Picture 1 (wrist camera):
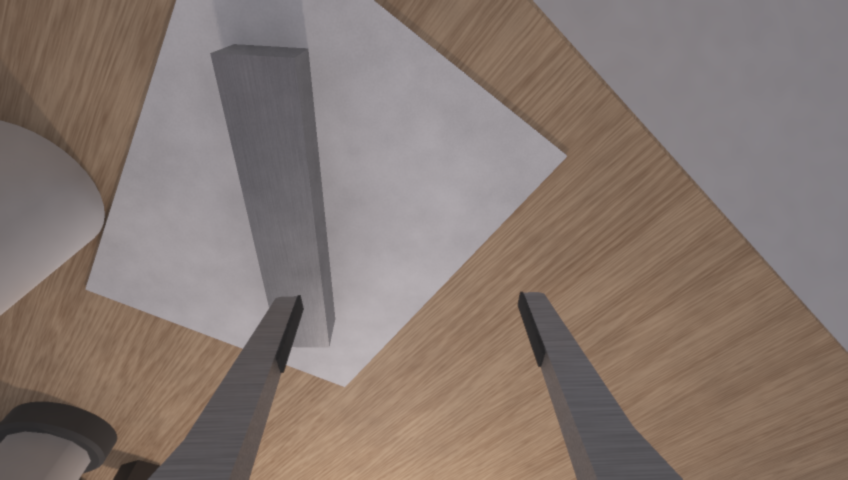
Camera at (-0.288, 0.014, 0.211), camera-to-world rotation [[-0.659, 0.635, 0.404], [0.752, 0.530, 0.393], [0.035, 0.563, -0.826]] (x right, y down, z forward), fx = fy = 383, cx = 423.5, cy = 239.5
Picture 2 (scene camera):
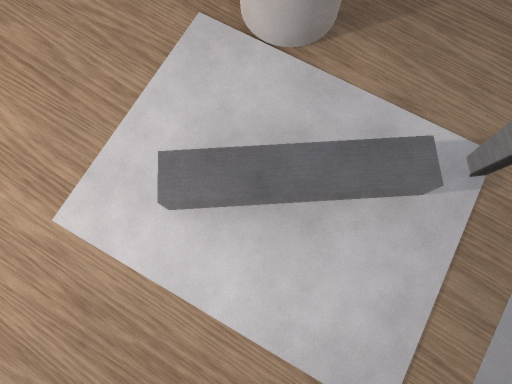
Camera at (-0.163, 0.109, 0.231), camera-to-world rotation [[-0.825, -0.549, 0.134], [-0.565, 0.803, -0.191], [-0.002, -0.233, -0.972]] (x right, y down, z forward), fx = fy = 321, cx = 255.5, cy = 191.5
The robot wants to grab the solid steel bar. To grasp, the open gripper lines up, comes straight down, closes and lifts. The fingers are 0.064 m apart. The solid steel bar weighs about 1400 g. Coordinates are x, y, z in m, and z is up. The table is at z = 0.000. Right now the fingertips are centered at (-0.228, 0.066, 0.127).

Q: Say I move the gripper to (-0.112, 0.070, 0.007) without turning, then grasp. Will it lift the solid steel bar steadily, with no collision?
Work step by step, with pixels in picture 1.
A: Open fingertips: (257, 279) and (352, 277)
Their height above the table: 0.007 m
Way in: clear.
The fingers overlap it by 0.020 m from their tips.
Width at the pads: 0.035 m
Once gripped, the pads press on it head-on.
Weight: about 1400 g
Center of mass: (290, 223), 0.048 m horizontally from the middle of where it's gripped
That's more twist than the pads can resist.
Answer: No

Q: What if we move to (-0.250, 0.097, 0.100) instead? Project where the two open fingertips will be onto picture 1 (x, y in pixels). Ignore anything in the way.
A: (426, 255) and (601, 253)

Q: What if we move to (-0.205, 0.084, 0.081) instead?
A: (334, 277) and (481, 275)
